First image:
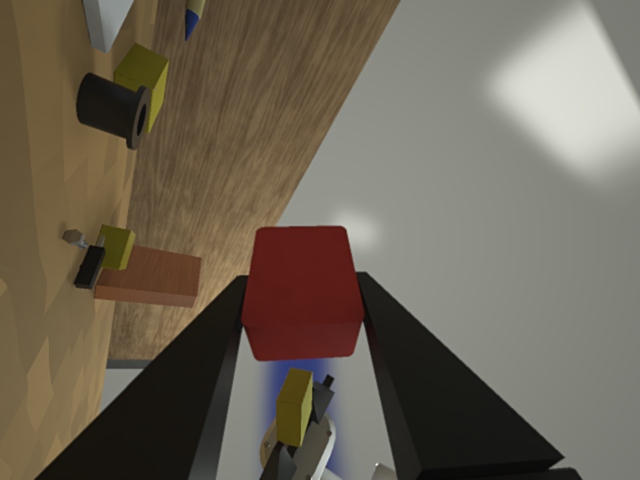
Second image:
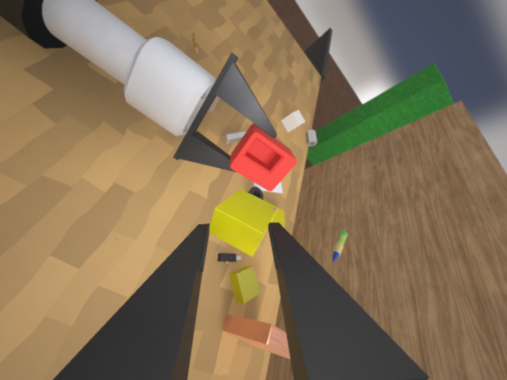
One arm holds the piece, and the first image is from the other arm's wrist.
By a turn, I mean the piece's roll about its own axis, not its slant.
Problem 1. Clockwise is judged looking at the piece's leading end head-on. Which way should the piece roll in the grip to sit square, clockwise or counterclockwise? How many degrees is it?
clockwise, 20 deg

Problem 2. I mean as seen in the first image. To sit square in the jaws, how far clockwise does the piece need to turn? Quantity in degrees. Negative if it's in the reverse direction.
20

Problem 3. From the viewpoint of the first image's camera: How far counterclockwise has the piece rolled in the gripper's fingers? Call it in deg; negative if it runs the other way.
20
